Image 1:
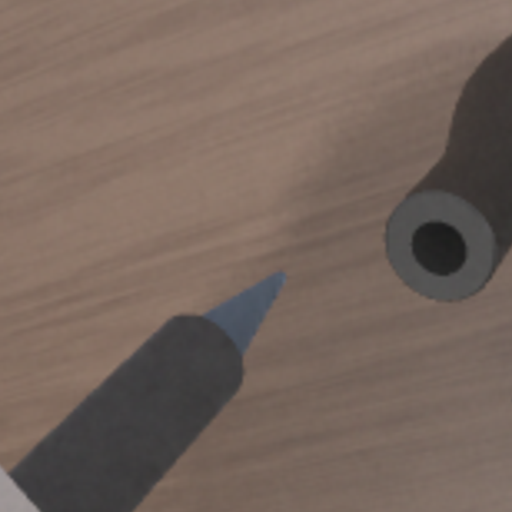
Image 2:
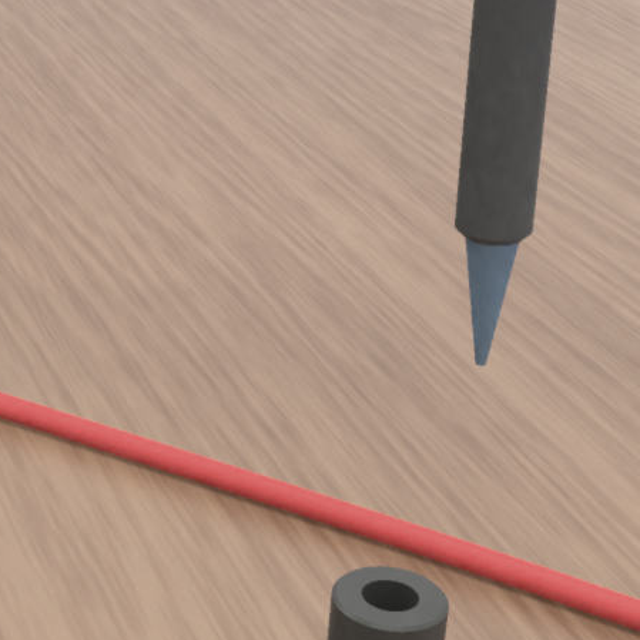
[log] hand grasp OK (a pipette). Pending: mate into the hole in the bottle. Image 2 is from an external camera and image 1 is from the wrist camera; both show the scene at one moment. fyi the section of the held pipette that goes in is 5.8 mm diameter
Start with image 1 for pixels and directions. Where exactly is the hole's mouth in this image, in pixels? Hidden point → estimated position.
[439, 248]
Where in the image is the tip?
[281, 276]
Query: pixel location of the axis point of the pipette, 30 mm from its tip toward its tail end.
[117, 444]
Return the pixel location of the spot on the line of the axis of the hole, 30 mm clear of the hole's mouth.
[341, 374]
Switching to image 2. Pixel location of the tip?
[480, 363]
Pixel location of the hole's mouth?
[390, 595]
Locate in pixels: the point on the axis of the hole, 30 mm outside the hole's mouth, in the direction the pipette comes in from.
[415, 362]
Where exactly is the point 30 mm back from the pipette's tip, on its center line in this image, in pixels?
[505, 105]
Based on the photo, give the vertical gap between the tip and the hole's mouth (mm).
27.2 mm
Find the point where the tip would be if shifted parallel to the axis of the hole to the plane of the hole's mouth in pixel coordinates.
[454, 570]
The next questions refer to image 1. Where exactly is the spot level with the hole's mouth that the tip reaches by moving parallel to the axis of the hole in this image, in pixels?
[380, 177]
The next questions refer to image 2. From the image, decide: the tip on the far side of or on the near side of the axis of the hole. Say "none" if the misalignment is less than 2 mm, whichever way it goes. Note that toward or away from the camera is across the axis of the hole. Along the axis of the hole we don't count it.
Far side
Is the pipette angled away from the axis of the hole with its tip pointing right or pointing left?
Right
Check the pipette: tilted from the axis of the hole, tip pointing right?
Yes
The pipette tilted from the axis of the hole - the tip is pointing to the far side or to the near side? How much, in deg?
Near side, 1°
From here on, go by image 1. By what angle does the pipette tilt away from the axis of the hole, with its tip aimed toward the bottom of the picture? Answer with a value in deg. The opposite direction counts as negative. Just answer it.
-1
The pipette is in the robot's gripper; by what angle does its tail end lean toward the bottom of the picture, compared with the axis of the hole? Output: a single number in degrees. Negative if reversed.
1
